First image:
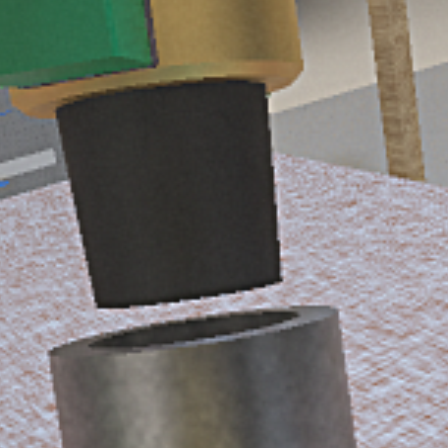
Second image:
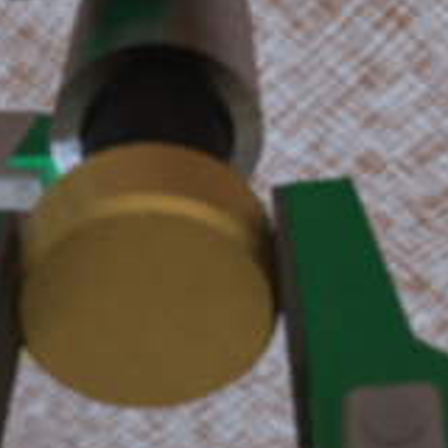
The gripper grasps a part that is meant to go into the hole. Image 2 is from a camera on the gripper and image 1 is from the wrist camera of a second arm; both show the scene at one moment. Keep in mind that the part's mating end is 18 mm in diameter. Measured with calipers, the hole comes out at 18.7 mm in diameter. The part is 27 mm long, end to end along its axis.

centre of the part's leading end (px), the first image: (190, 293)
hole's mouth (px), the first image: (195, 329)
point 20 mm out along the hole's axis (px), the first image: (162, 100)
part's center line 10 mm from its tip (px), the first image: (173, 180)
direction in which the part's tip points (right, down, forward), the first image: [0.13, 0.99, 0.07]
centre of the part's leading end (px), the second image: (156, 152)
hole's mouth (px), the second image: (157, 137)
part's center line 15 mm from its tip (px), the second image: (151, 232)
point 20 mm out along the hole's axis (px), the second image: (151, 243)
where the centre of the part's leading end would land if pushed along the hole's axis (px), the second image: (157, 137)
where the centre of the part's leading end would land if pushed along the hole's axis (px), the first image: (195, 329)
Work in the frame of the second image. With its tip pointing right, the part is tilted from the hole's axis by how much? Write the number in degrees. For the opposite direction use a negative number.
0
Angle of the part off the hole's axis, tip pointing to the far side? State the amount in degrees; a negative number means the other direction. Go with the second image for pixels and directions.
0
